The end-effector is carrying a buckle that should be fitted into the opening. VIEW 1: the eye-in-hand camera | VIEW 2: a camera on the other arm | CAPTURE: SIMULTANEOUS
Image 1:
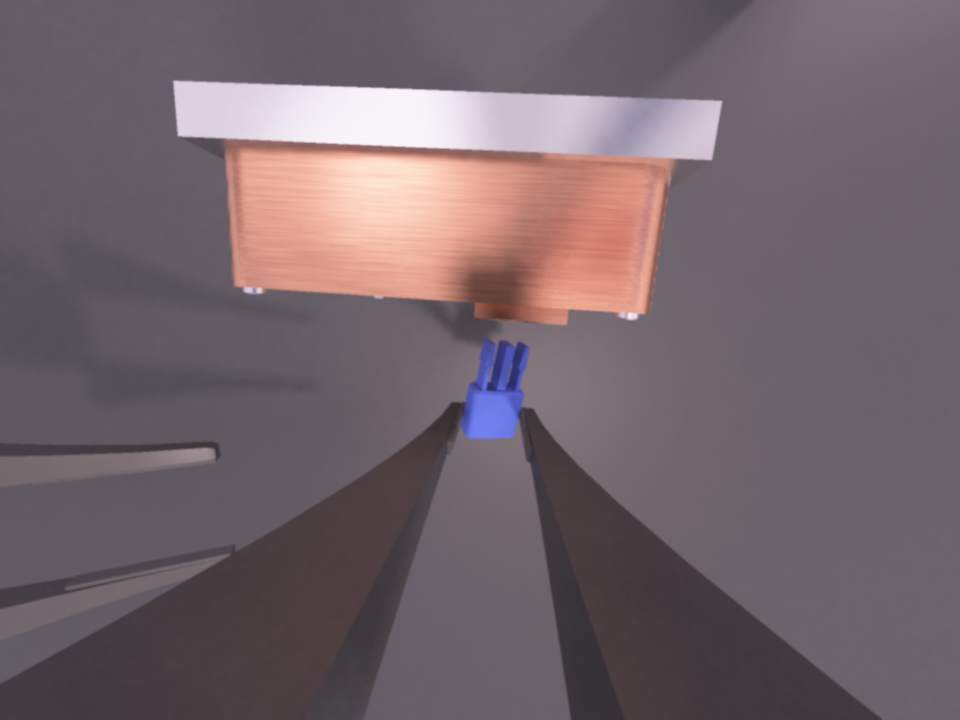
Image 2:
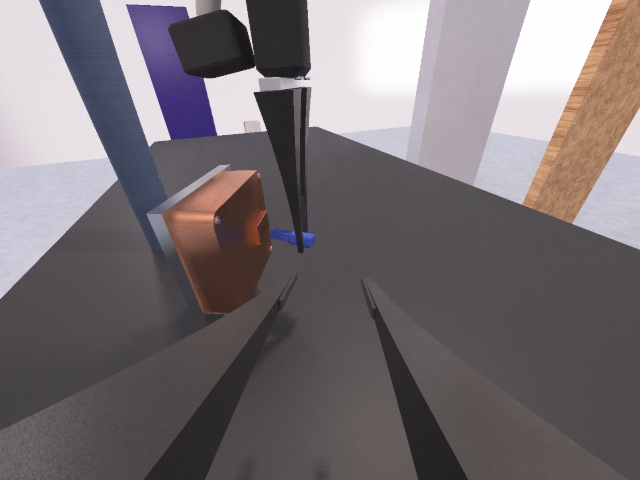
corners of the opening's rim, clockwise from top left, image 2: (266, 218), (267, 226), (262, 235), (260, 228)
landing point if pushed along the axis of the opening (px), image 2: (264, 232)
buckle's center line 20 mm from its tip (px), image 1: (496, 391)
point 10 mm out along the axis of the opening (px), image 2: (274, 227)

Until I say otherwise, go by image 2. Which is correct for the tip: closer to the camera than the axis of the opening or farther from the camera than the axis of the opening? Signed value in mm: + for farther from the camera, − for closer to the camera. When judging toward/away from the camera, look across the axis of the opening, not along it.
-1
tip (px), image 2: (273, 233)
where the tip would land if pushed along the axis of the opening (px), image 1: (509, 319)
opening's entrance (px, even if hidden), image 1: (518, 320)

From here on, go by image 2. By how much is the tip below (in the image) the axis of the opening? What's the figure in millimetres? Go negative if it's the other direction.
5

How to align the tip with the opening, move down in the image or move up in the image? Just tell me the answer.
up

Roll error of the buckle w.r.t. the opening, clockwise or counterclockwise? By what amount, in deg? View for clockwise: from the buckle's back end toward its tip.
23.7° clockwise

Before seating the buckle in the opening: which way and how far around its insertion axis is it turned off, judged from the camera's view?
clockwise 23.7°
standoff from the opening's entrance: 9 mm

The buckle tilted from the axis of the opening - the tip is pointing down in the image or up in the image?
up

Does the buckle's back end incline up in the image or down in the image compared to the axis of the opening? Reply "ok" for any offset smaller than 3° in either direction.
down
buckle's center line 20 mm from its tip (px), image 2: (293, 237)
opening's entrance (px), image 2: (264, 227)

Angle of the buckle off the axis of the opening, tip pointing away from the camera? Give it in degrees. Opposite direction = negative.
2.8
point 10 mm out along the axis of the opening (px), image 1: (516, 348)
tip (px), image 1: (507, 342)

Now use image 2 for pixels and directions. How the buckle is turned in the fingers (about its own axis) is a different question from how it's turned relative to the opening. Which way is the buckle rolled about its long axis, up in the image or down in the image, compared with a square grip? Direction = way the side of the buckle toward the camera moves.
up
